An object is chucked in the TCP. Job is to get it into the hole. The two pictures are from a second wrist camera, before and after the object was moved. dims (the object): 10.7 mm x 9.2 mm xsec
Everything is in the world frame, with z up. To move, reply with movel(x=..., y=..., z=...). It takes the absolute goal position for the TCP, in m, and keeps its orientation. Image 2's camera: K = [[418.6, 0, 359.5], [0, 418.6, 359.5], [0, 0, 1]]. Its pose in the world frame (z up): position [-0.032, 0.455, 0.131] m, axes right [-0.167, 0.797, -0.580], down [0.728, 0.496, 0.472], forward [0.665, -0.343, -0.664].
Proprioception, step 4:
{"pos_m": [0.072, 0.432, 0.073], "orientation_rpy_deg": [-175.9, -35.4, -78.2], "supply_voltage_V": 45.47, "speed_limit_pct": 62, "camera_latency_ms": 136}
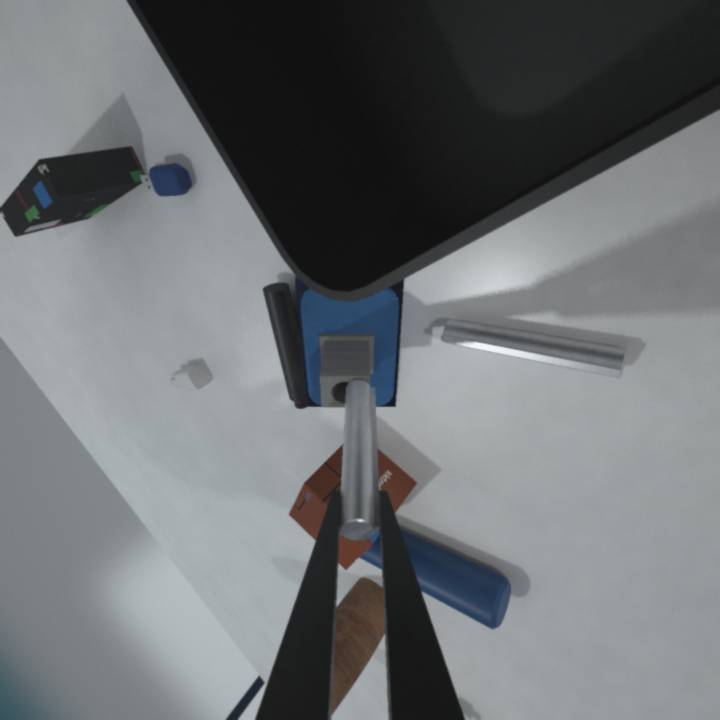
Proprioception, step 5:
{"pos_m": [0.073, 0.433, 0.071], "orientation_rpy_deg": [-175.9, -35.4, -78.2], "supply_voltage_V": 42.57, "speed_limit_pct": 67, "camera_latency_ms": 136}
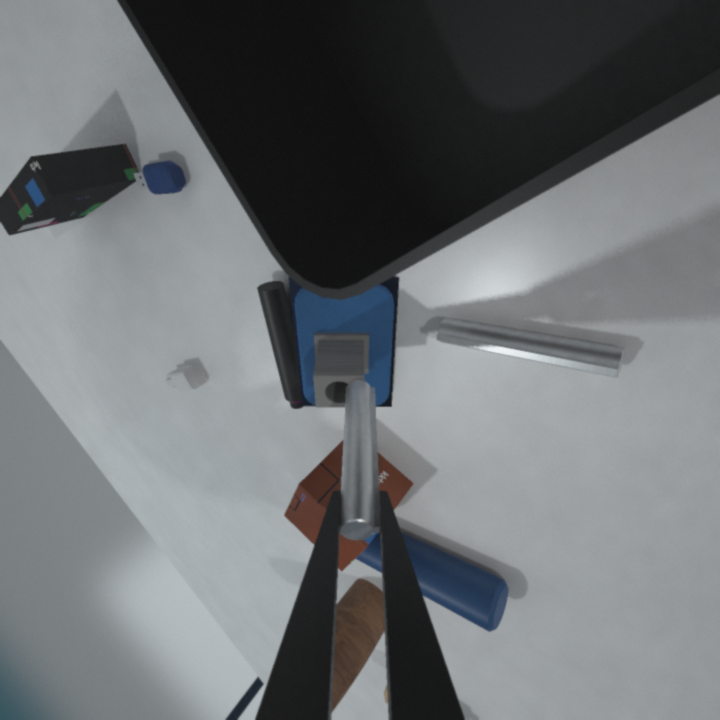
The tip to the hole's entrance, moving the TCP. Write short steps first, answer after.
Now at [0.073, 0.433, 0.071]
Move by [0.003, -0.005, 0.004]
x: 0.073 + 0.003 = 0.076
y: 0.433 - 0.005 = 0.428
z: 0.071 + 0.004 = 0.075
Answer: movel(x=0.076, y=0.428, z=0.075)
